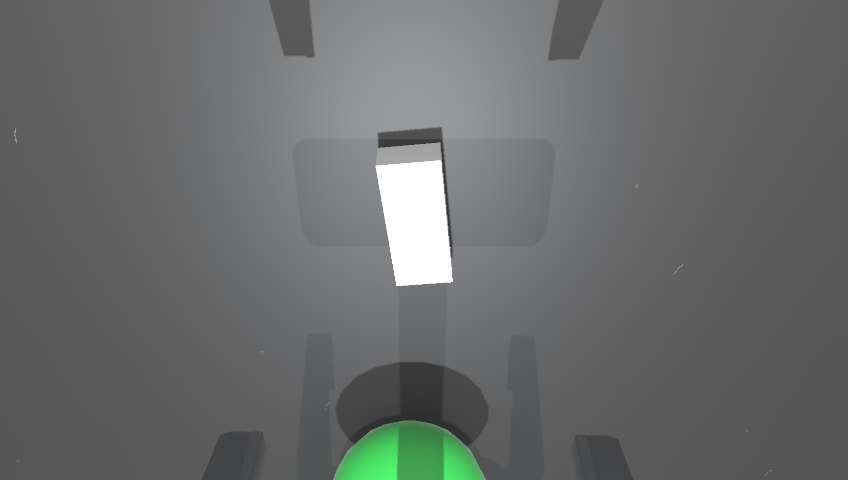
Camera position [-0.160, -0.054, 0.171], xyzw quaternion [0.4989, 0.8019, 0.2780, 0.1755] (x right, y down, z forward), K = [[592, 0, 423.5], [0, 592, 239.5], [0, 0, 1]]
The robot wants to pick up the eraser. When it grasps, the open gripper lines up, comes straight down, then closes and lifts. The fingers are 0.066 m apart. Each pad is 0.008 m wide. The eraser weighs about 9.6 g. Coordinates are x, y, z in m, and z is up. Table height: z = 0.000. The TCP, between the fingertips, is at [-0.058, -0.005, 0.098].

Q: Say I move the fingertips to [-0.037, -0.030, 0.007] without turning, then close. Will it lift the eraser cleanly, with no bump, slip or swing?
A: No.

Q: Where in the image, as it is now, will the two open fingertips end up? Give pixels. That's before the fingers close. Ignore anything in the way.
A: [235, 217] and [426, 219]

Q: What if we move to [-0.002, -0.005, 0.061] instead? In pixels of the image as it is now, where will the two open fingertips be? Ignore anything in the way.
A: [240, 424] and [448, 426]
